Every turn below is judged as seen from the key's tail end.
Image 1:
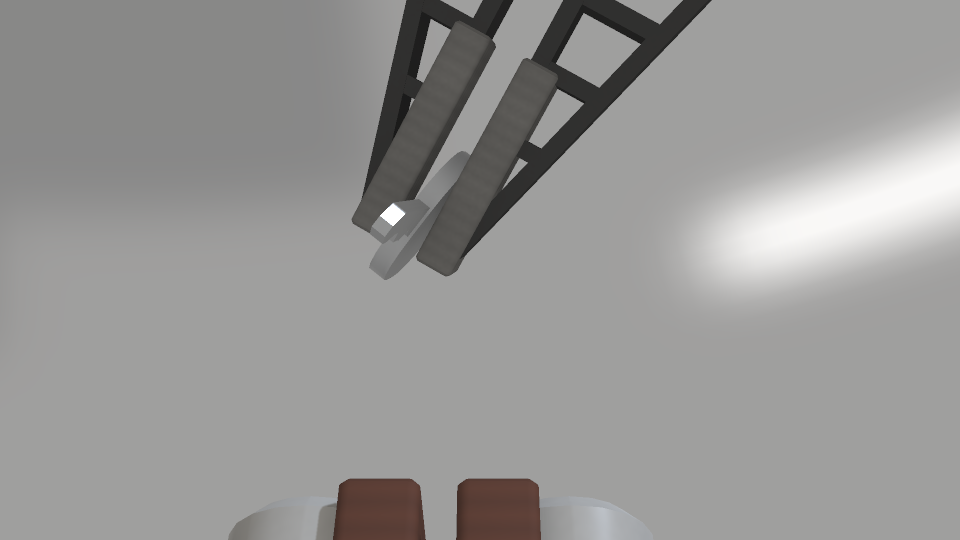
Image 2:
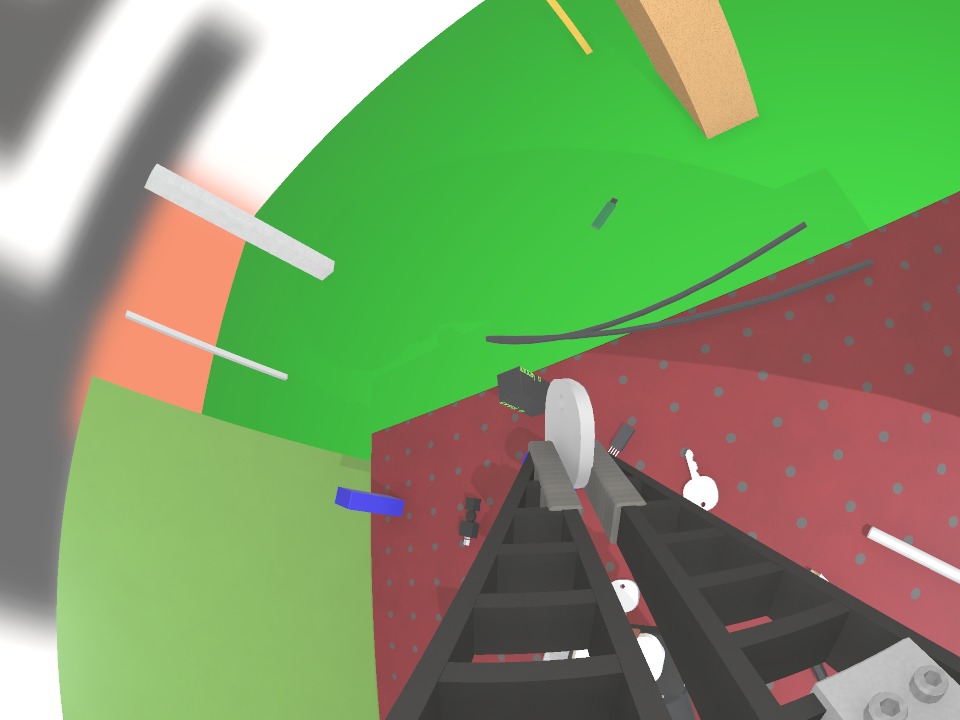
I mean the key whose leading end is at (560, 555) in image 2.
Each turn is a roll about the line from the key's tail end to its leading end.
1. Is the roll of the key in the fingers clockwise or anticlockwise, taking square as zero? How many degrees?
anticlockwise, 9°
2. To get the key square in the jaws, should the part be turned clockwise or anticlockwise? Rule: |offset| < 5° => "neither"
clockwise
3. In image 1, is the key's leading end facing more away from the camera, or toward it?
toward
